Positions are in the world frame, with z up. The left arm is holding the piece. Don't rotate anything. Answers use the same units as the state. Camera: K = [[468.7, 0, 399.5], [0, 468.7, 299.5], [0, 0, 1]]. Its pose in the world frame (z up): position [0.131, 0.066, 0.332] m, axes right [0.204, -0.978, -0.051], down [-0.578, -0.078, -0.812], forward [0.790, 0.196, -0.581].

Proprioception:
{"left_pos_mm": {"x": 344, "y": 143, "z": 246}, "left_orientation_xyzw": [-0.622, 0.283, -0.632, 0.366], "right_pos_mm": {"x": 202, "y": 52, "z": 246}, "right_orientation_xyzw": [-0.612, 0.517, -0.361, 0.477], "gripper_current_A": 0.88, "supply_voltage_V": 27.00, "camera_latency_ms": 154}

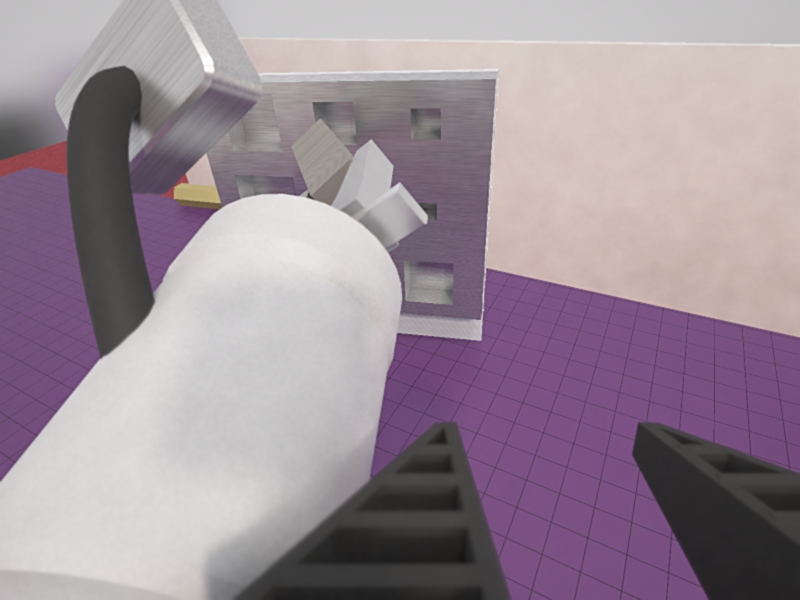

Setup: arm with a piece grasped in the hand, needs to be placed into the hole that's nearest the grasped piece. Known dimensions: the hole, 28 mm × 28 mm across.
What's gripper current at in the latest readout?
0.88 A
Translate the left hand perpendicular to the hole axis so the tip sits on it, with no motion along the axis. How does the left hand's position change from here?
{"x": 0, "y": -1, "z": 6}
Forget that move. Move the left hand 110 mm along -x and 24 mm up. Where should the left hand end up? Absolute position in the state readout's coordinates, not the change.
{"x": 234, "y": 143, "z": 270}
